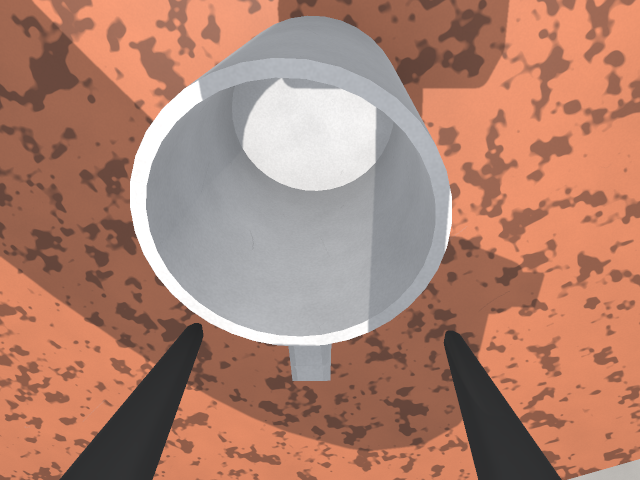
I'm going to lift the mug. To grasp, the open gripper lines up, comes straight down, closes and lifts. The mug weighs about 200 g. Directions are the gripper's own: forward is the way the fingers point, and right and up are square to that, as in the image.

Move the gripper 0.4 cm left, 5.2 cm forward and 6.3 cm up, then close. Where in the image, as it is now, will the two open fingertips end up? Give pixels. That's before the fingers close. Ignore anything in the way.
[207, 52] and [426, 54]

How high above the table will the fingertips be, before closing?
3.9 cm

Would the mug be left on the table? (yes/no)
yes

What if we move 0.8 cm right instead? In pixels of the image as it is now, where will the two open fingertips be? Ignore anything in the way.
[233, 331] and [475, 338]

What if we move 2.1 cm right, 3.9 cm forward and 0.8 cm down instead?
[294, 275] and [481, 280]

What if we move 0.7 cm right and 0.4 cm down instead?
[231, 342] and [470, 349]

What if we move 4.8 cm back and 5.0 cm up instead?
[54, 283] and [576, 297]

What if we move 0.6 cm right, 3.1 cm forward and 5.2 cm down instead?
[255, 379] and [425, 385]
